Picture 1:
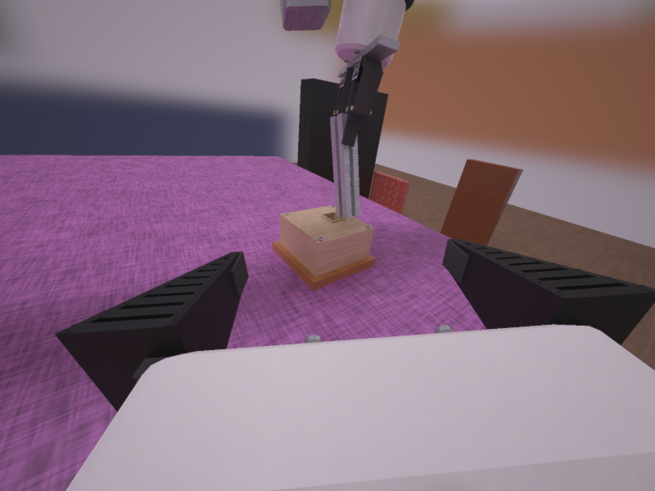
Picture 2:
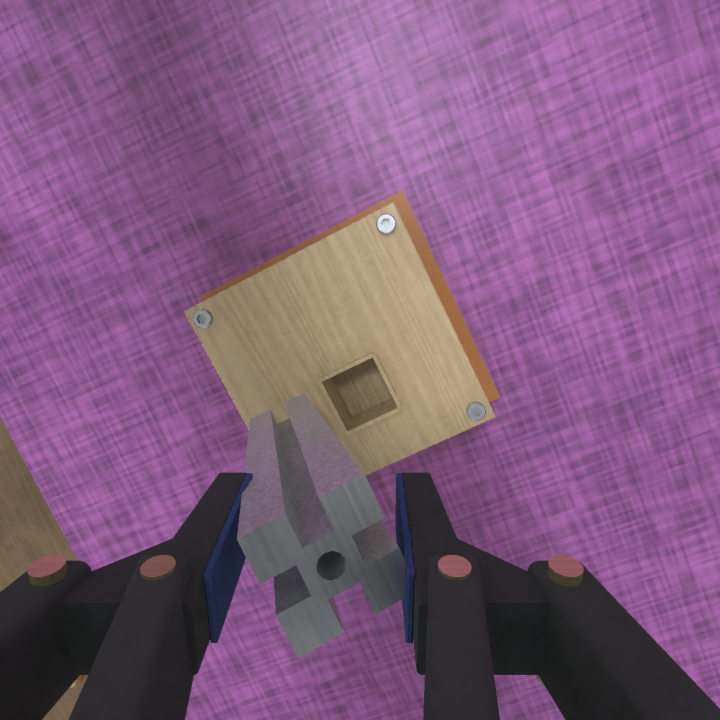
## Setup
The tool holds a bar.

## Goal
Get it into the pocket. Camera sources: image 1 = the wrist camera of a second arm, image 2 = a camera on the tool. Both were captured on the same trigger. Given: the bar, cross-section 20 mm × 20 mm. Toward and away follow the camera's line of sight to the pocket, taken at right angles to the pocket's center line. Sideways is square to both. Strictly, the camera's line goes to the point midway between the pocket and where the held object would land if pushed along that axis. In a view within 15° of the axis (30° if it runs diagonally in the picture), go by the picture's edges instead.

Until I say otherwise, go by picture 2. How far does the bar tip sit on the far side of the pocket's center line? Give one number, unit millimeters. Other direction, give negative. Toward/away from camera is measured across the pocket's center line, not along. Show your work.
Picture 2: tip at (289, 431), pocket at (359, 394)
Picture 1: tip at (348, 215), pocket at (333, 216)
Let g be the gap along the axis, d the offset away from picture 2's camera, and s the offset to the right in picture 2
s ≈ -16.0 mm
In picture 2 it looks 19.1 mm out along the axis: 0.25 g + 0.95 d + 0.16 s = 19.1
In picture 1 it looks 2.3 mm out along the axis: 0.93 g - 0.07 d + 0.37 s = 2.3
Solving: g = 10.3 mm, d = 20.1 mm
=> +20.1
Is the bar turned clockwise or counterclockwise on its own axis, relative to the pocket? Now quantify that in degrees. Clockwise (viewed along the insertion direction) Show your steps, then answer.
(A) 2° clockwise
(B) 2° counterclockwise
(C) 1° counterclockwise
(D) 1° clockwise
Across its tip, its midline runs from (263, 444) to (316, 418)
Matched to the pocket, that would run from (263, 446) to (315, 417)
So it's rolled about 2° clockwise
=> A
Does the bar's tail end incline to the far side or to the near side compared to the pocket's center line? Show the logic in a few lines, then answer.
Tip at (289, 431)
50 mm back along its center line: (301, 468)
If it were straight, that would be at (249, 493)
The difference has a component of 41.9 px to the near side
At about 3.72 px/mm, that's 41.9 / 3.72 = 11.3 mm
Its tail end leans asin(11.3 / 50) = 13° that way, so its tip points to the far side
=> near side
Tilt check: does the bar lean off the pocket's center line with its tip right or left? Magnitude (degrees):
10° left
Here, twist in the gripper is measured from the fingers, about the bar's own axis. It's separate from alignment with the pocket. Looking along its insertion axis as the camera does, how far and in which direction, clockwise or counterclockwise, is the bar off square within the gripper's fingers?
It's 25° counterclockwise off square in the fingers.
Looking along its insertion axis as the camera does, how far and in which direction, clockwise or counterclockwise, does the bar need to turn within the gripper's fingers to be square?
It needs to turn 25° clockwise in the fingers.
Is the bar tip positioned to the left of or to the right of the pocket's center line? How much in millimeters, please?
16.0 mm left
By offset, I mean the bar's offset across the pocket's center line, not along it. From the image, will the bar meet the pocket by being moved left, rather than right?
No
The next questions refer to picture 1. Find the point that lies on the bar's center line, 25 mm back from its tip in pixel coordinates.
(346, 194)
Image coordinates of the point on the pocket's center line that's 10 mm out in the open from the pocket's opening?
(334, 208)
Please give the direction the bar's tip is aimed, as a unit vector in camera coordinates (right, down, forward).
[0.07, 0.97, 0.25]
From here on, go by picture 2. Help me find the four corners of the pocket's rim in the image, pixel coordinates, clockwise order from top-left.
(321, 381), (372, 357), (397, 407), (347, 431)
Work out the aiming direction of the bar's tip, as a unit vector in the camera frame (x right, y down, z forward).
[-0.20, -0.05, 0.98]
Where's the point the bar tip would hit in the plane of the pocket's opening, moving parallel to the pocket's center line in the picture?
(295, 423)
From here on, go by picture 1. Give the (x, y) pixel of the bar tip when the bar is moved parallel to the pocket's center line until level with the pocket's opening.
(346, 223)
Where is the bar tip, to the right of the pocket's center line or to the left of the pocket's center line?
right
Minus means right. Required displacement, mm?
17.1 mm
